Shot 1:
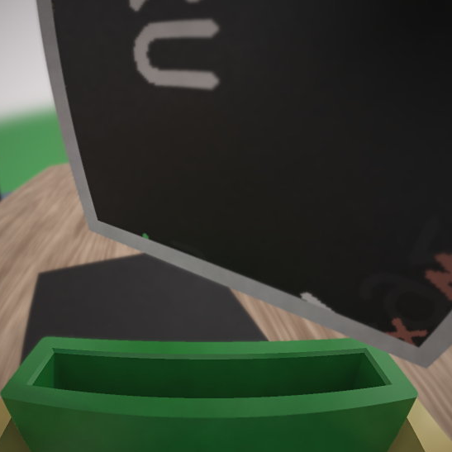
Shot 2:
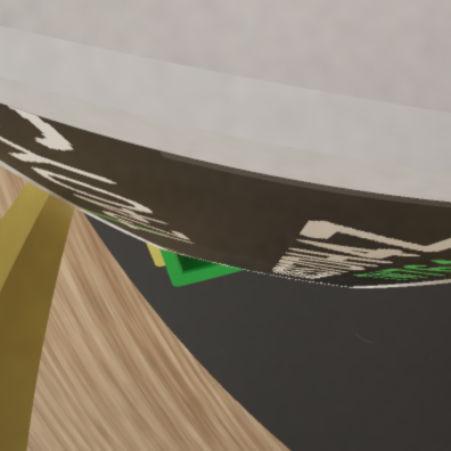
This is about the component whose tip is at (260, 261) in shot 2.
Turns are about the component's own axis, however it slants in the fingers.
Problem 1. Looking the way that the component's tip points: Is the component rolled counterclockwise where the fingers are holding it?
No

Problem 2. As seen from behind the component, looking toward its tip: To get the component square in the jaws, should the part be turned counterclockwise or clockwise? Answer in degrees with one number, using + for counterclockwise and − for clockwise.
10.2
